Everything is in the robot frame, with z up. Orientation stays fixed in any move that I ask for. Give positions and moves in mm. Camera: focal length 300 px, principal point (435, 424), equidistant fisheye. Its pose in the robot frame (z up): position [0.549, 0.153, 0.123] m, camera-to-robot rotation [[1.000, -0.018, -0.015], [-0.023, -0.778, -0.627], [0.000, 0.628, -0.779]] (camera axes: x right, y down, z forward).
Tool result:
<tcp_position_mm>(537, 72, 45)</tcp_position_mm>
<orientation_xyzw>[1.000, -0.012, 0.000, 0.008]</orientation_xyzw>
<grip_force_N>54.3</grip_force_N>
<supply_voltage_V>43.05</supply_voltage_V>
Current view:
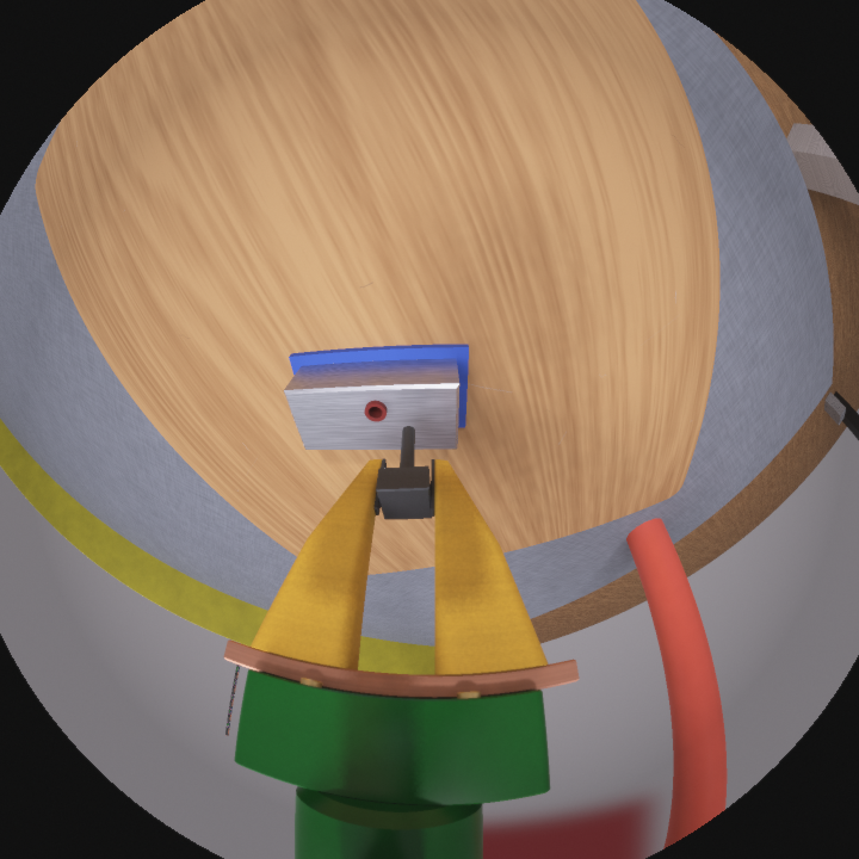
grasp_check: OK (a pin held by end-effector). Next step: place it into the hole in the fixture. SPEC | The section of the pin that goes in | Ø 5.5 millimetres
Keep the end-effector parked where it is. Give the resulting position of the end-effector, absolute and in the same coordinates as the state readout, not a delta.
(537, 72, 45)
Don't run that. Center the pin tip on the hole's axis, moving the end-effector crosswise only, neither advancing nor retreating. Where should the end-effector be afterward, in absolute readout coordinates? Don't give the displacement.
(521, 73, 45)
